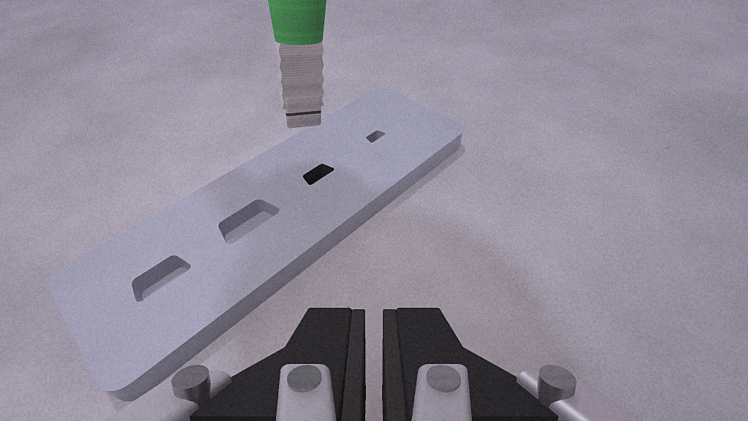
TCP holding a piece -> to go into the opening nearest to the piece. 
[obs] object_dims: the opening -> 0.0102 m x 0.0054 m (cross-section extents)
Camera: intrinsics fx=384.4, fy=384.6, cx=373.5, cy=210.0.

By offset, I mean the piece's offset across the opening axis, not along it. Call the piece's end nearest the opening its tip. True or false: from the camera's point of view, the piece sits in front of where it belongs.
False
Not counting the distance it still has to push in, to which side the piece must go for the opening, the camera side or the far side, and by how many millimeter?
To the camera side, 1.2 mm.
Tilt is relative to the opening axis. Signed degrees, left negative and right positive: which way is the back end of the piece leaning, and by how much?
+8°
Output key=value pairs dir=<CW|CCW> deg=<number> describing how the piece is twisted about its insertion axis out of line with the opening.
dir=CW deg=23
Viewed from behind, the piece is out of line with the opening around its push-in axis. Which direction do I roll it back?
Counterclockwise
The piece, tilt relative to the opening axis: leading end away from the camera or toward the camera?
Toward
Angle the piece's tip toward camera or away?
away
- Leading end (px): (302, 123)
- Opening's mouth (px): (317, 173)
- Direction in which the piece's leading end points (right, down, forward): [-0.08, 0.79, 0.61]
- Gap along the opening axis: 18.4 mm
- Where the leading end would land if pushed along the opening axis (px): (312, 171)
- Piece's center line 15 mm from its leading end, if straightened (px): (292, 73)
